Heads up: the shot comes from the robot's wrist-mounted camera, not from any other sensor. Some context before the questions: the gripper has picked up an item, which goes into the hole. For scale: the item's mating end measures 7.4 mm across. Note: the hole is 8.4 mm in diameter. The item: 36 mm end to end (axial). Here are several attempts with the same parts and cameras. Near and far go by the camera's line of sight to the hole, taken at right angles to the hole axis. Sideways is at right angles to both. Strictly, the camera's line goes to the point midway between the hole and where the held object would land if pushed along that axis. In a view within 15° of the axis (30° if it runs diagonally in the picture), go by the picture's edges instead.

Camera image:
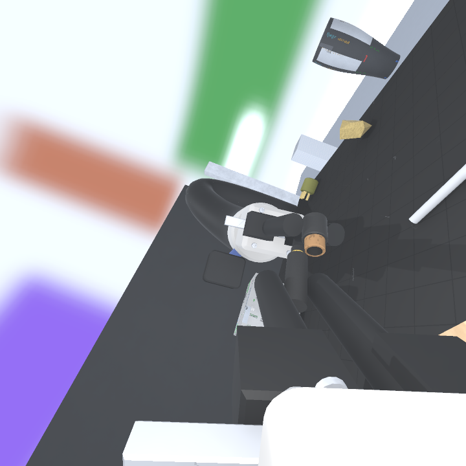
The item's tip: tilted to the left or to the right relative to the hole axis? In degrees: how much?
0°
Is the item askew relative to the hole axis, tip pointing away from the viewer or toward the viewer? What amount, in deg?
9° away
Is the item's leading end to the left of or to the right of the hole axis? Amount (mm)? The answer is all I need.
9 mm left
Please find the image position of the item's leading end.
(297, 249)
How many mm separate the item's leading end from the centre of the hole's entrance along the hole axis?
1 mm

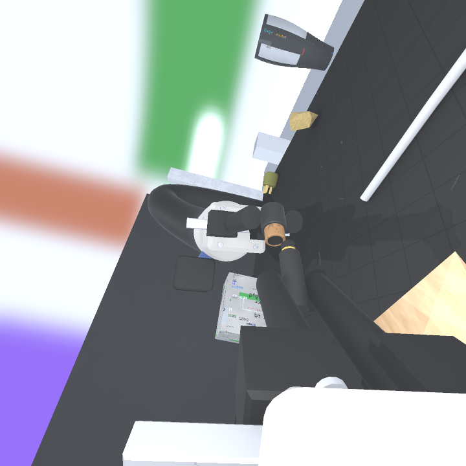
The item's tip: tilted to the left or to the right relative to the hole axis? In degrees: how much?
0°
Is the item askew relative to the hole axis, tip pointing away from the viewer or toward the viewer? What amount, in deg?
1° toward
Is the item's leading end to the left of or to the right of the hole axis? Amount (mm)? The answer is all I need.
6 mm right
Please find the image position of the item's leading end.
(287, 243)
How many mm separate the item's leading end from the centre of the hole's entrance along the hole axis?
2 mm

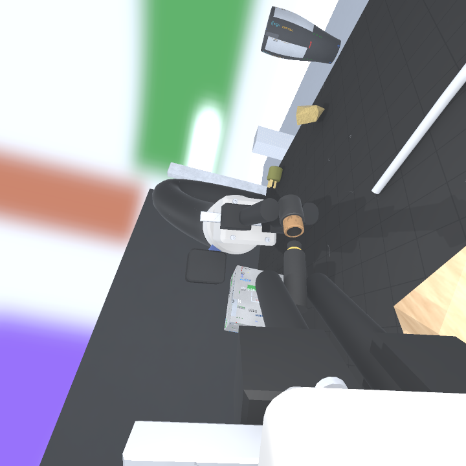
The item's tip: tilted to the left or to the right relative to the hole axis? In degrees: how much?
7° right
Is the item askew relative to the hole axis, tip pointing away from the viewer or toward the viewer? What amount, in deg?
3° away
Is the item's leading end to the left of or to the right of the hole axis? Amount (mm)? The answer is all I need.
1 mm left
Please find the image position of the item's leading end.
(294, 244)
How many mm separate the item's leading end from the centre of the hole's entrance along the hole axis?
9 mm

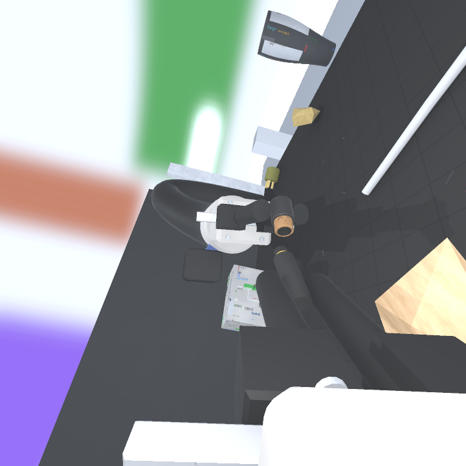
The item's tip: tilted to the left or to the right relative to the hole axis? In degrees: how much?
10° left
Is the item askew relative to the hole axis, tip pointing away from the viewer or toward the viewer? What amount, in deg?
13° away
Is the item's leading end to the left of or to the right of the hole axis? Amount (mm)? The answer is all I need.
4 mm left
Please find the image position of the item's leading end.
(280, 250)
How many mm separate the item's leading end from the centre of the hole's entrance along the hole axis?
13 mm

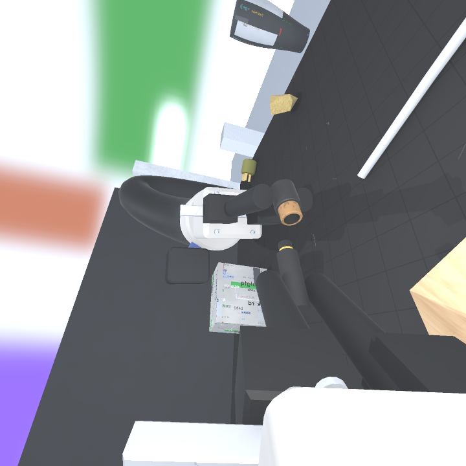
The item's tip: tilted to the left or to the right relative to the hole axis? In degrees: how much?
3° right
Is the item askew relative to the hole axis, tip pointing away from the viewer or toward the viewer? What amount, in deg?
2° away
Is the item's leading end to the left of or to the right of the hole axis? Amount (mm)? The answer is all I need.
7 mm left
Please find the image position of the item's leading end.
(284, 243)
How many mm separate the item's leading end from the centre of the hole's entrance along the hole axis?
7 mm

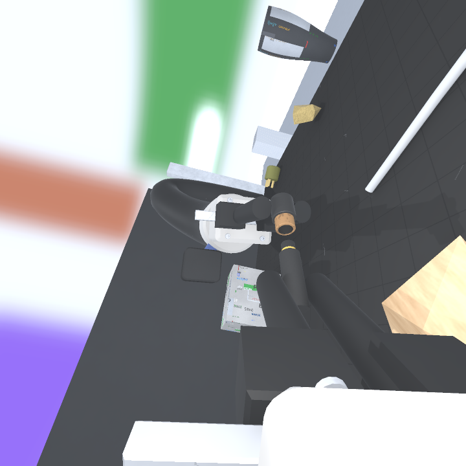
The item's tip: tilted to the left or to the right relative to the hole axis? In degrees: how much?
0°
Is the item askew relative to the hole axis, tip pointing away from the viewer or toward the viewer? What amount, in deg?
0°
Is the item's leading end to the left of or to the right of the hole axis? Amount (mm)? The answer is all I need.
0 mm
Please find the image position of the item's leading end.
(287, 243)
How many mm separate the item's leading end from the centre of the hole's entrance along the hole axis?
10 mm

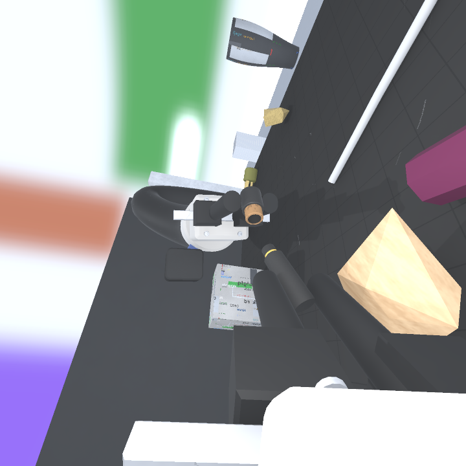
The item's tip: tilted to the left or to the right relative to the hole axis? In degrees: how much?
18° left
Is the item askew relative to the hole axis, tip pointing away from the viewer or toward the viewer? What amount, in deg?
1° away
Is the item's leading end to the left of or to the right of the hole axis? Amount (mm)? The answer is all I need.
4 mm right
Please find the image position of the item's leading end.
(267, 248)
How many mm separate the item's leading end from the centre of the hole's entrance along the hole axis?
25 mm

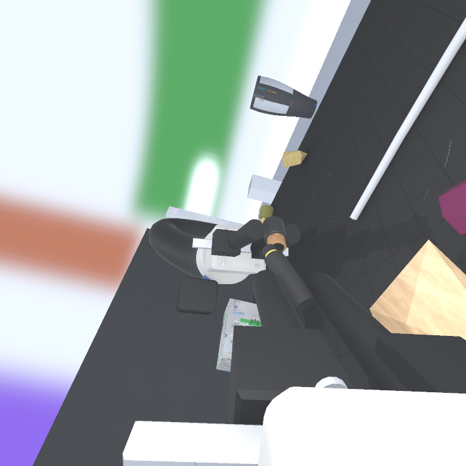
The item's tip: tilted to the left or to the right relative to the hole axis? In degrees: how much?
20° left
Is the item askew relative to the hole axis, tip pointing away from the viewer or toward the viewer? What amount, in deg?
8° toward
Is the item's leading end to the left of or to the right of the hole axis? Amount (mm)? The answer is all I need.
5 mm left
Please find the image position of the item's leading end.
(267, 248)
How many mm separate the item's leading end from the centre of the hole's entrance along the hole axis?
11 mm
